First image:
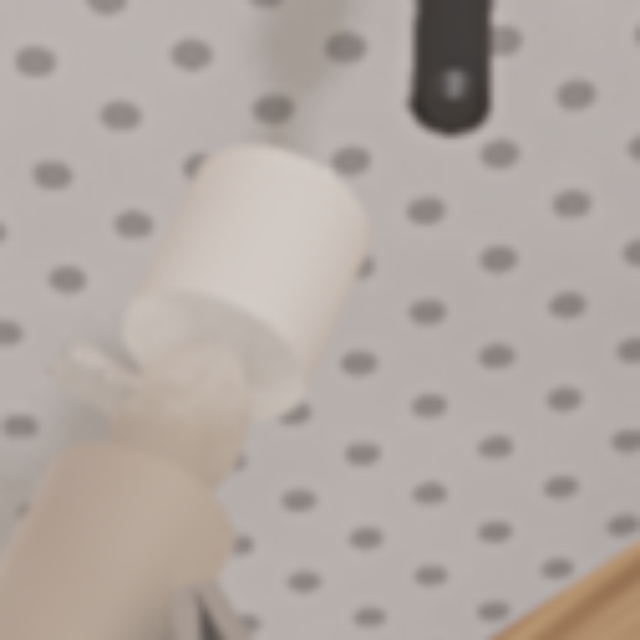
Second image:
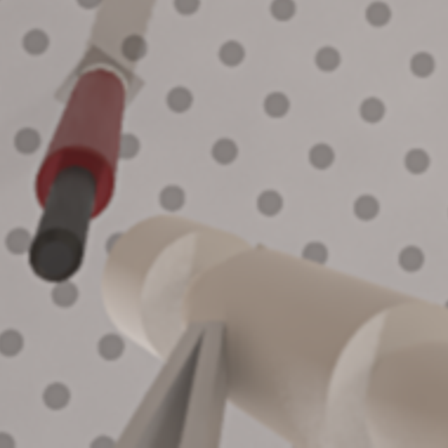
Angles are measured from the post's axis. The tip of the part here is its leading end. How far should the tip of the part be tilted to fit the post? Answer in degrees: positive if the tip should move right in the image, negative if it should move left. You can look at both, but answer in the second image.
+17.3°
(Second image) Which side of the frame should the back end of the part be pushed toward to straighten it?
Left
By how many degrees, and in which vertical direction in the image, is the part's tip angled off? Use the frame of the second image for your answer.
5.7° down
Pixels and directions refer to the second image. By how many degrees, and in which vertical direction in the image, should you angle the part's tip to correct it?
5.7° up
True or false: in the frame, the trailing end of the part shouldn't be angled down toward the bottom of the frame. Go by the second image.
False
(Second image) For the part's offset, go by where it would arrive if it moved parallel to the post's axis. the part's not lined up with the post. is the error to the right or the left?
to the right
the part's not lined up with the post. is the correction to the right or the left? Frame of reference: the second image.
to the left
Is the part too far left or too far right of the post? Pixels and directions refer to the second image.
right
